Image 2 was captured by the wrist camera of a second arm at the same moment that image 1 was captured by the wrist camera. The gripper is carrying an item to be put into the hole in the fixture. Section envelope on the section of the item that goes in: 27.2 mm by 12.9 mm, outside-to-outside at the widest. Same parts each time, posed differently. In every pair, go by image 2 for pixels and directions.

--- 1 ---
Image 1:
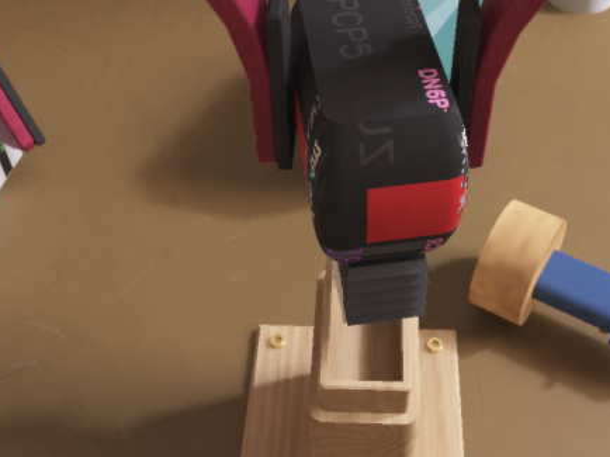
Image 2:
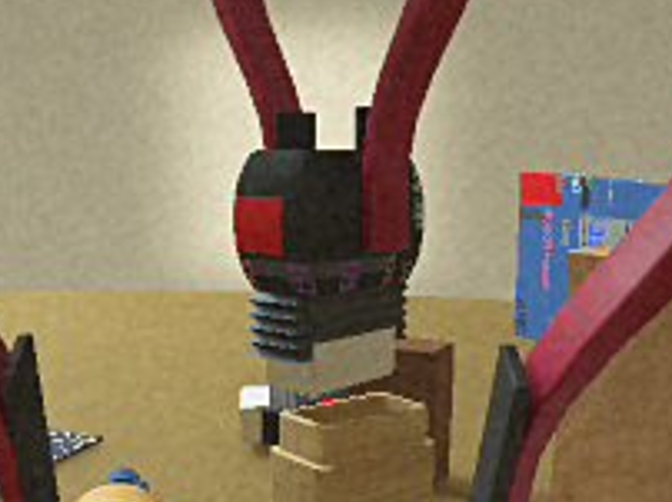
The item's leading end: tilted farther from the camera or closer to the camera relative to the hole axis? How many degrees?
0.0°

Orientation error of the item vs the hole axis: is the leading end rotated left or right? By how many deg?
0.0°

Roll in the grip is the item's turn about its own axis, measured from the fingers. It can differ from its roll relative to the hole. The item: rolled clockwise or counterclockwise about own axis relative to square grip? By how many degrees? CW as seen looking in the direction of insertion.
counterclockwise, 10.9°
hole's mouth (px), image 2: (354, 408)
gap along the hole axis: 8 mm

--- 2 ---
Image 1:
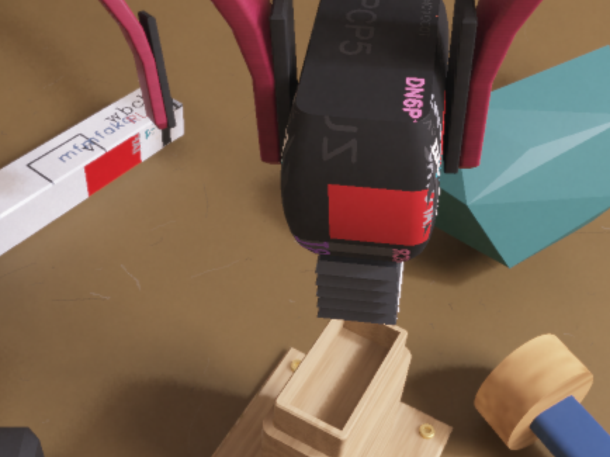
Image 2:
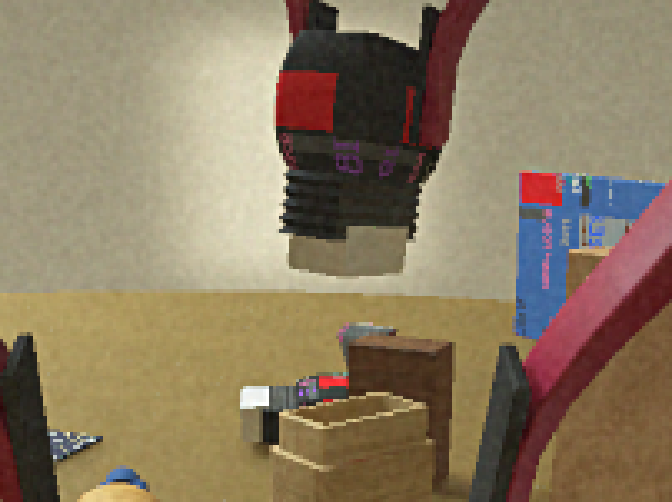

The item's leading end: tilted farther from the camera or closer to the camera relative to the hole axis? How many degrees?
closer, 0.9°

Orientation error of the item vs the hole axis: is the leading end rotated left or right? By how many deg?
left, 6.7°

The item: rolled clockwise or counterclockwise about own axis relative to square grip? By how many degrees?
clockwise, 5.2°
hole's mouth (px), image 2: (354, 408)
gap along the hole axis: 31 mm

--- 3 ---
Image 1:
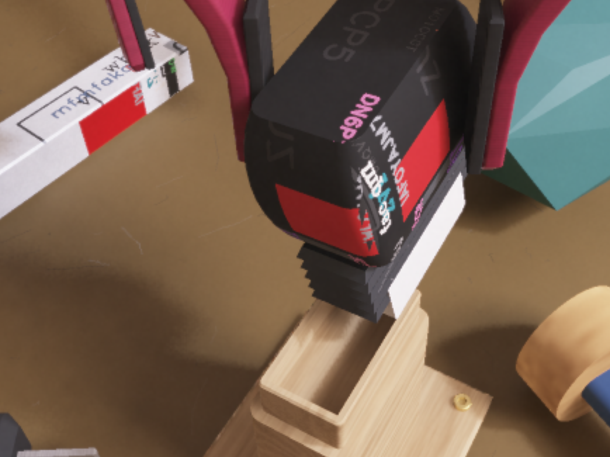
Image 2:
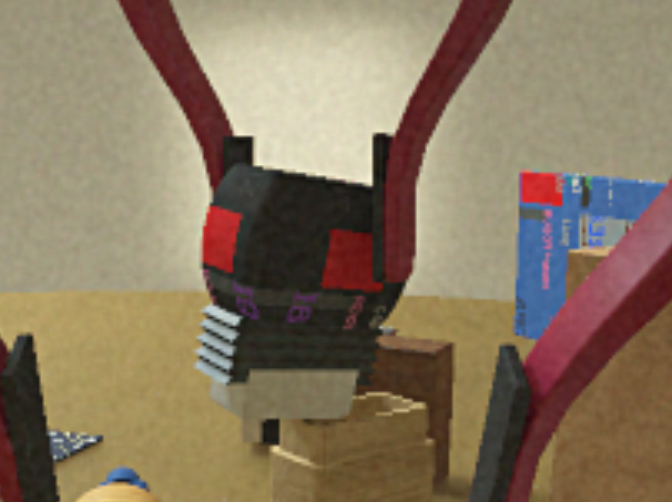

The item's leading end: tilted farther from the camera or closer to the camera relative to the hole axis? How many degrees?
farther, 0.4°

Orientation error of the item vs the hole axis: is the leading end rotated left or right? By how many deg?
left, 10.7°

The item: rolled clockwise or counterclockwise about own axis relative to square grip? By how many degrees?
clockwise, 28.7°
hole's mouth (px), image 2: (354, 408)
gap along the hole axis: 3 mm

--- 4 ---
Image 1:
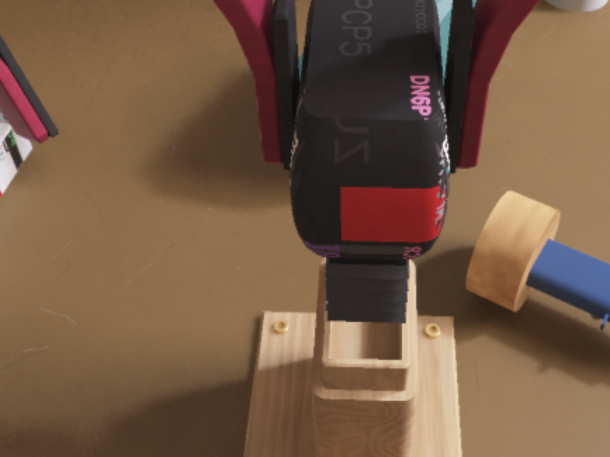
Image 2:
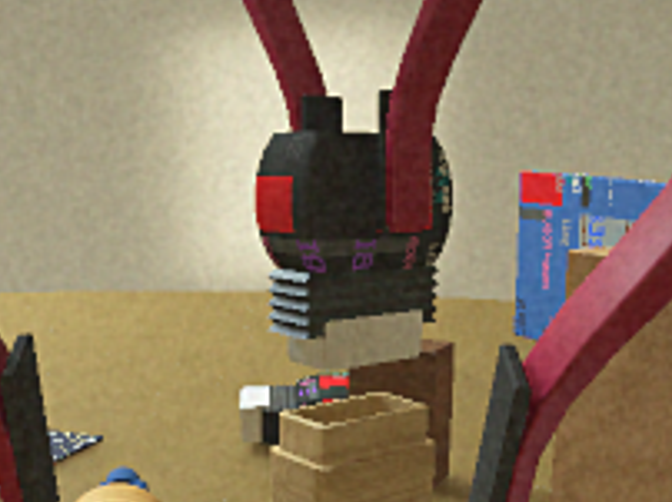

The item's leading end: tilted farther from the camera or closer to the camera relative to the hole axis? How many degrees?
0.0°

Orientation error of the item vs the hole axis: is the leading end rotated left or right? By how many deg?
0.0°

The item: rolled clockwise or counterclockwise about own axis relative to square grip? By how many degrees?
0.0°
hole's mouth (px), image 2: (354, 408)
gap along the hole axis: 11 mm

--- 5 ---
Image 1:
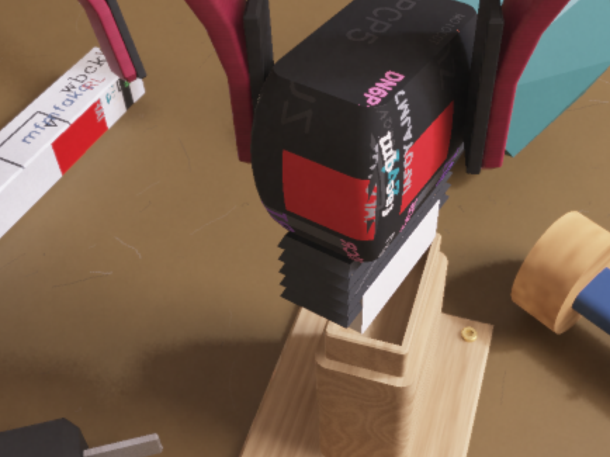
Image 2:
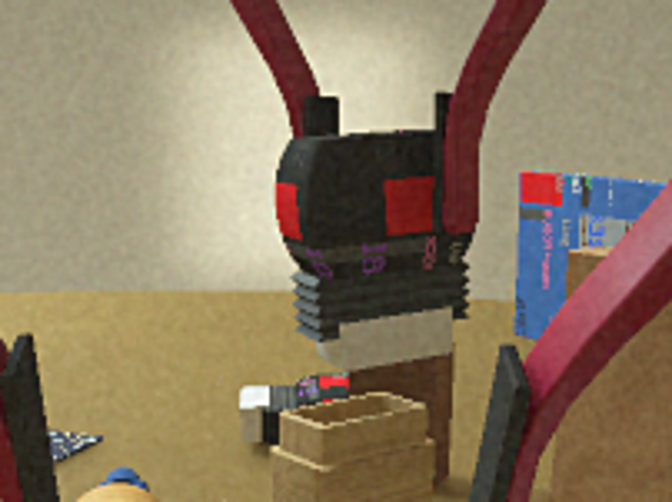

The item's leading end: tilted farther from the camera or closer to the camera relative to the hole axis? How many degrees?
farther, 3.9°

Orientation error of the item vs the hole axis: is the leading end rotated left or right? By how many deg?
right, 3.6°

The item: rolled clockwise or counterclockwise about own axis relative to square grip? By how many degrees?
clockwise, 29.2°
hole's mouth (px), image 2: (354, 408)
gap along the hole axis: 11 mm
